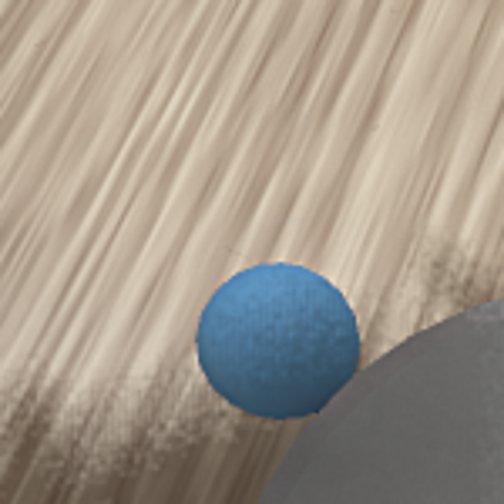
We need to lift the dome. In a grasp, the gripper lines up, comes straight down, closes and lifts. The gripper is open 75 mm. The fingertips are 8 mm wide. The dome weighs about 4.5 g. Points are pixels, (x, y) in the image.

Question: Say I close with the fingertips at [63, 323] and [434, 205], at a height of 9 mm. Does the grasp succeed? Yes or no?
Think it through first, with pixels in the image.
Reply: Way in: clear.
The fingers overlap it by 4 mm from their tips.
They meet a corner or a slope.
That's too steep for friction to hold.
Answer: No
